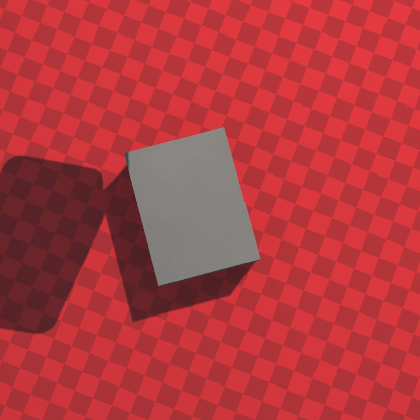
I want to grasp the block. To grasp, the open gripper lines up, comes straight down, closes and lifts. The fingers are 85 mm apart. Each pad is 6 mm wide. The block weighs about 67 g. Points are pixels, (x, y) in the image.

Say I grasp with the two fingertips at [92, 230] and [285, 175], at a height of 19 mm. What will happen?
It's held firmly, and lifts cleanly.
